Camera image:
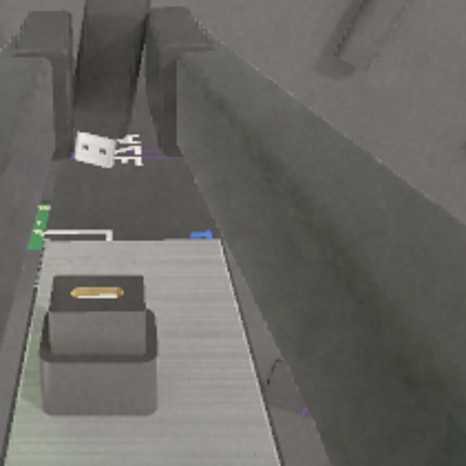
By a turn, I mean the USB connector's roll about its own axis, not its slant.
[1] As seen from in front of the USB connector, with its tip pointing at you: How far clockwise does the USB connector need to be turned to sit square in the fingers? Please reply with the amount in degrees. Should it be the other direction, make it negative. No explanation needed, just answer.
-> 16

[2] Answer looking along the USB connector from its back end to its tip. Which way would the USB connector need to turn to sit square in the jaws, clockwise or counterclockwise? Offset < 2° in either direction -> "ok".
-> counterclockwise

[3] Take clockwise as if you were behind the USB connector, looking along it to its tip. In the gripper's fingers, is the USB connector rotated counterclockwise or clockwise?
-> clockwise

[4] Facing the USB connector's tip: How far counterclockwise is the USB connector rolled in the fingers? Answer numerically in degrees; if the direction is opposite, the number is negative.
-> 16
